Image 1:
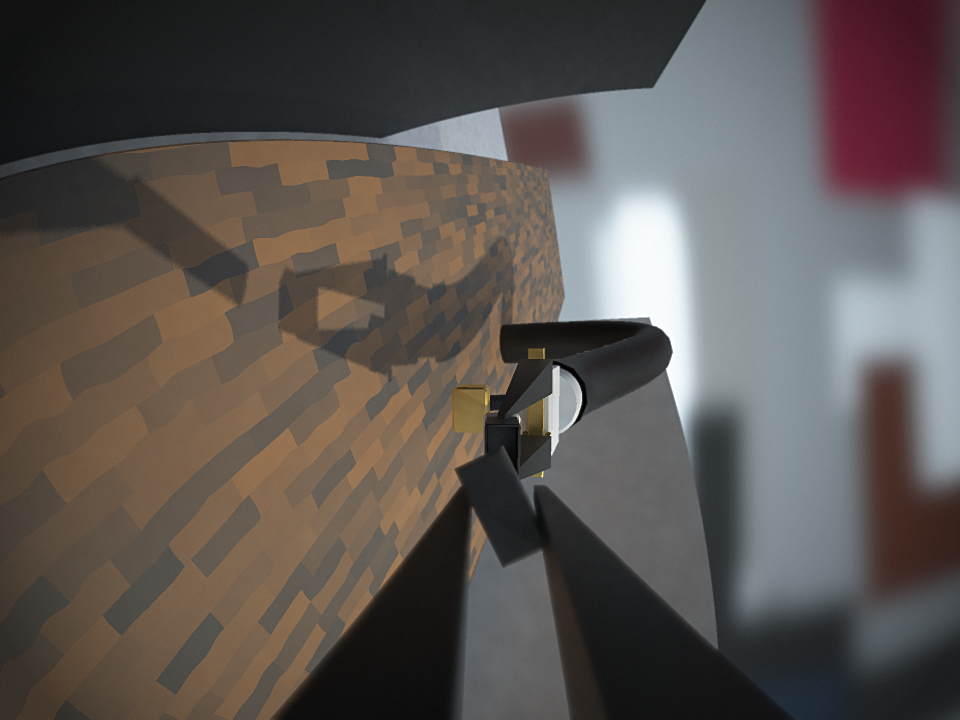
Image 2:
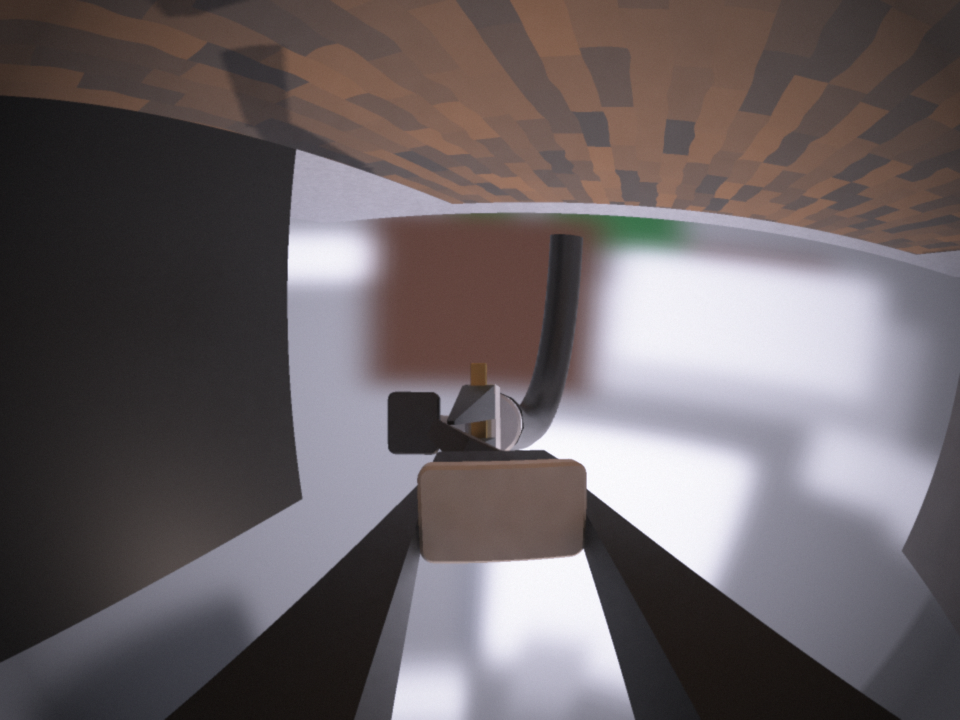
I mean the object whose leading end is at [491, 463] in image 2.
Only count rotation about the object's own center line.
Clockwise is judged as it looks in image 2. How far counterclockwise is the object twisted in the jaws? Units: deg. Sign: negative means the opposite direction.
-25.8
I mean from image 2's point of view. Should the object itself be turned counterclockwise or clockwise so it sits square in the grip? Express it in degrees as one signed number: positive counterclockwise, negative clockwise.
25.8
